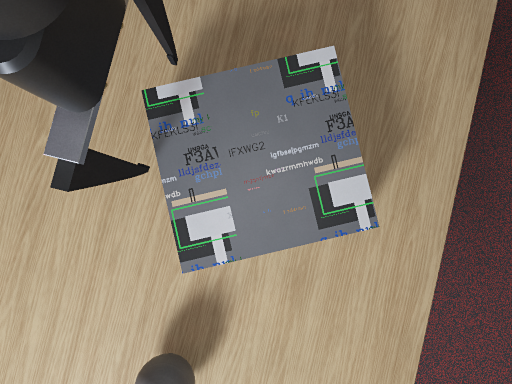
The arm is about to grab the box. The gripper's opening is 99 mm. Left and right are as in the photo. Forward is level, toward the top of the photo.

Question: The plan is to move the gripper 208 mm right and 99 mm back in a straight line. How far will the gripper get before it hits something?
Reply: About 12 mm
